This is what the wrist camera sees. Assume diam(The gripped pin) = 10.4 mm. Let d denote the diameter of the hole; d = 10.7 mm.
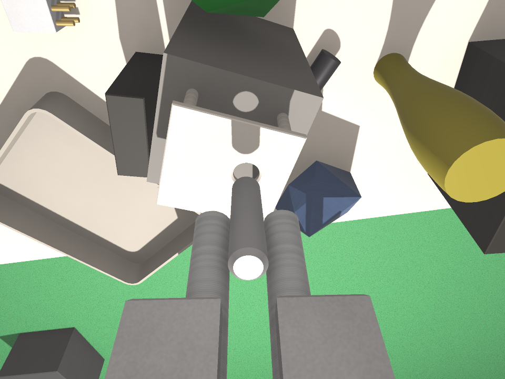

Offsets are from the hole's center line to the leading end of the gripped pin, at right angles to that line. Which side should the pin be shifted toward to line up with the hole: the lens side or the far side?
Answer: the far side

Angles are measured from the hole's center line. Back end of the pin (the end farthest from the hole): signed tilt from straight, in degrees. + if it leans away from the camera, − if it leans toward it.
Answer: -14°

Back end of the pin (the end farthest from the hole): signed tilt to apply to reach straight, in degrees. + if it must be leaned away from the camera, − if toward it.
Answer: 14°

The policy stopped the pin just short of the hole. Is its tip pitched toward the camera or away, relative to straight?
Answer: Its tip is pitched away from the camera.
